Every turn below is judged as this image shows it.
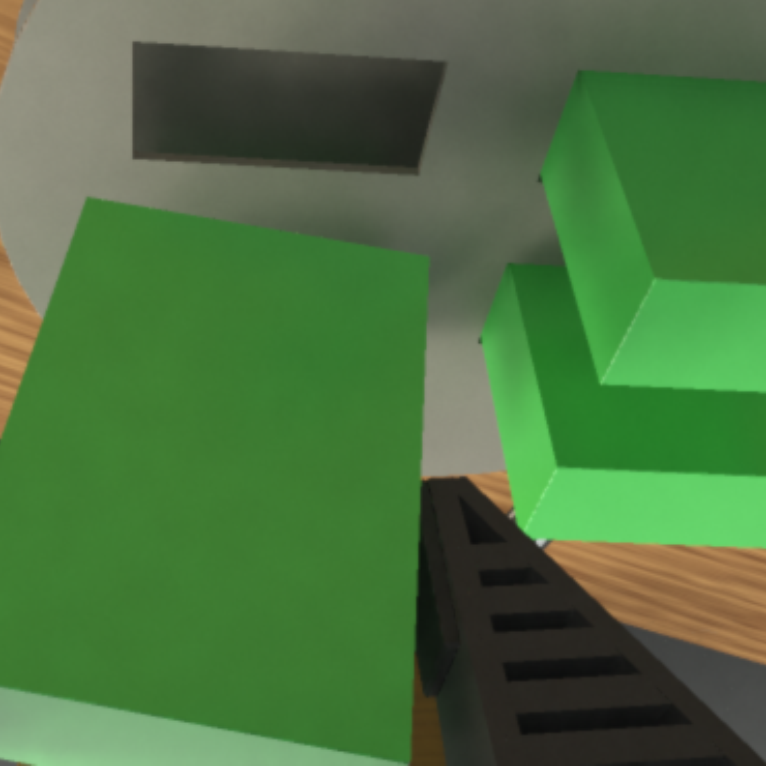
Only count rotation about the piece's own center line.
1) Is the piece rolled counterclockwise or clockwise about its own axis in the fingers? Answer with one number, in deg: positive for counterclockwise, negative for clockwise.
-4.1
